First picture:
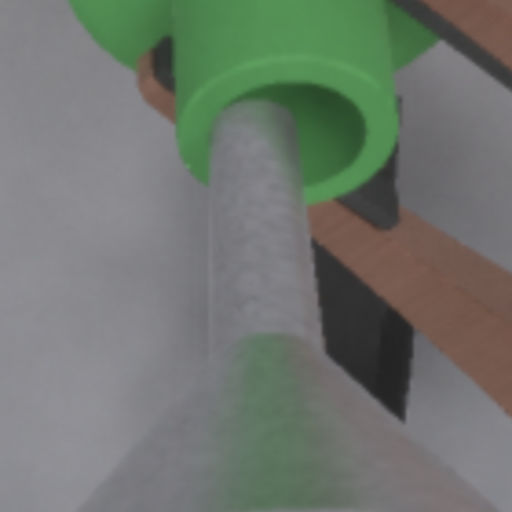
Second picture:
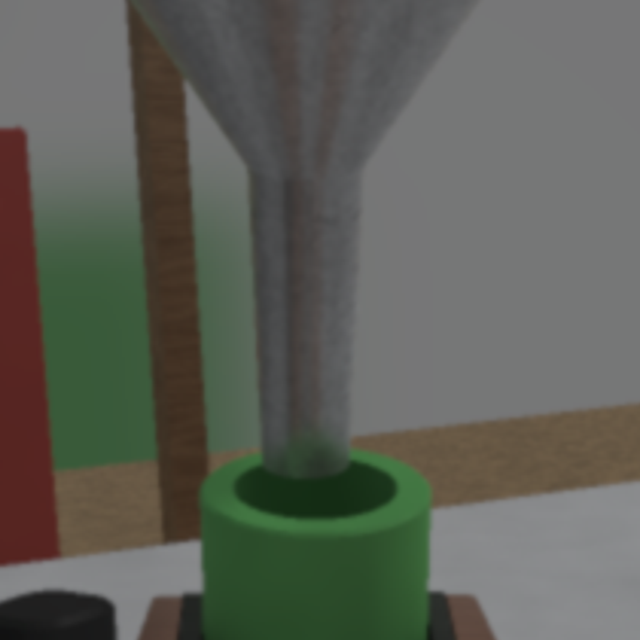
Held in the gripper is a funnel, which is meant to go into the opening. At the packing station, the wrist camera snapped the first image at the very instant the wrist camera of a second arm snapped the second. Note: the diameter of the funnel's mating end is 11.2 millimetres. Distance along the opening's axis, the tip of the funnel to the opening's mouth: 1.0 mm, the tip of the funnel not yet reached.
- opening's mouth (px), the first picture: (287, 137)
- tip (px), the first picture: (253, 129)
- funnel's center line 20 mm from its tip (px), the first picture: (262, 281)
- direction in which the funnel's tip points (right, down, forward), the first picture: [-0.01, -0.83, 0.56]
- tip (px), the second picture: (305, 461)
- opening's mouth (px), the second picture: (315, 486)
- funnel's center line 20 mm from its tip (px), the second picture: (305, 272)
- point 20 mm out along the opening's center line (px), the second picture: (316, 294)
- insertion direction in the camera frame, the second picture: [0.01, 0.92, 0.38]
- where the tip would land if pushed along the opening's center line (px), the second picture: (305, 470)
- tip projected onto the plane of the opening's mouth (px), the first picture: (252, 122)

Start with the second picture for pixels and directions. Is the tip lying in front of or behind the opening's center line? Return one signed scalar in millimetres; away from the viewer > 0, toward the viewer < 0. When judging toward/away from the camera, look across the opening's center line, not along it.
+4.2

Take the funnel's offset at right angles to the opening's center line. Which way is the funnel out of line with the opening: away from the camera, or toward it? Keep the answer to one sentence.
It is out of line away from the camera.

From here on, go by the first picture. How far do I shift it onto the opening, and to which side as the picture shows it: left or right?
3.5 mm to the right
